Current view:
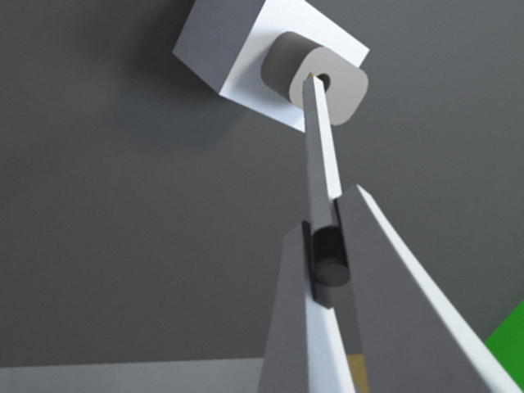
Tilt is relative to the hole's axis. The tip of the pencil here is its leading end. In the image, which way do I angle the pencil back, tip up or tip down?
Tip down

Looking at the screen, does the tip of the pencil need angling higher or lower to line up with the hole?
Lower

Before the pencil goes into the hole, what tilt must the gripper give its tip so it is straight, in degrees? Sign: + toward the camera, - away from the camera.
+27°

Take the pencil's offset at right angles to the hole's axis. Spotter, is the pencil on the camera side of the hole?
Yes

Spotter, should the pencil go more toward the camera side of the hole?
No

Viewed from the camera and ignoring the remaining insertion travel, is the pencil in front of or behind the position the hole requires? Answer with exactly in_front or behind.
in_front

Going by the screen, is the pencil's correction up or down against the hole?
The correction is down on the screen.

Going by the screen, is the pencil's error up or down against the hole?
The error is up on the screen.

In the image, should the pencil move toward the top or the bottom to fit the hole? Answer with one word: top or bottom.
bottom
